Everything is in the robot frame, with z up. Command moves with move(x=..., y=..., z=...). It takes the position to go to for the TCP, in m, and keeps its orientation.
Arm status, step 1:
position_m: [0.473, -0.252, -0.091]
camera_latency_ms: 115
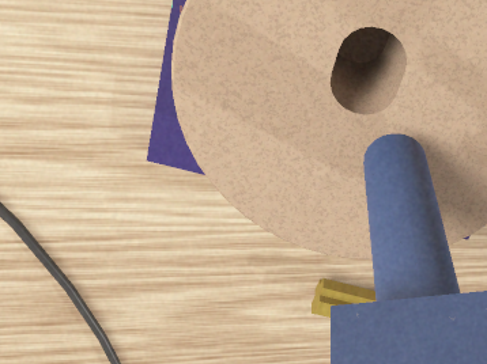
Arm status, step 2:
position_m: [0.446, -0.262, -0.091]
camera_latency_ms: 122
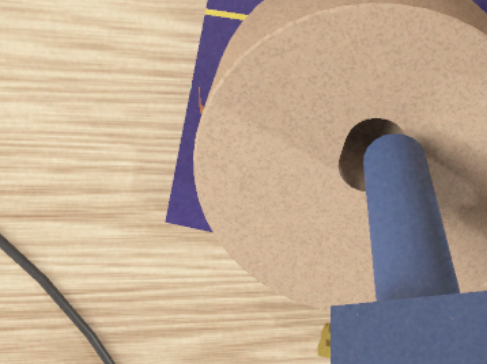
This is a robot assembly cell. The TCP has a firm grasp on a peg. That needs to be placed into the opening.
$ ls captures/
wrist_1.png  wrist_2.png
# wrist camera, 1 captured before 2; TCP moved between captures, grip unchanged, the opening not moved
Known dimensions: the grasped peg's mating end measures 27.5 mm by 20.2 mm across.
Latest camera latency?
122 ms

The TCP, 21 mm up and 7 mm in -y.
move(x=0.446, y=-0.269, z=-0.070)
